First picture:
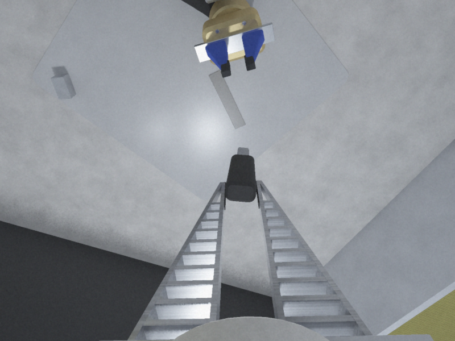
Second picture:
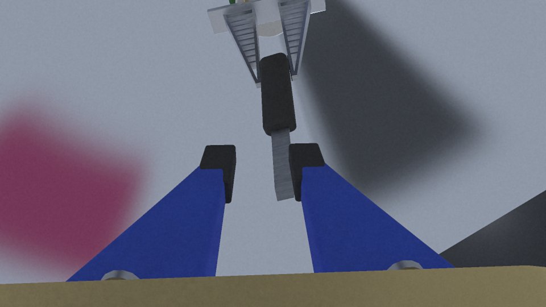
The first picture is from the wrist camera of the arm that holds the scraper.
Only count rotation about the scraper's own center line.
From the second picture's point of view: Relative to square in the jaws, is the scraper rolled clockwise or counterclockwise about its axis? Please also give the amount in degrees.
counterclockwise, 7°
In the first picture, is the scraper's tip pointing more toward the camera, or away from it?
away
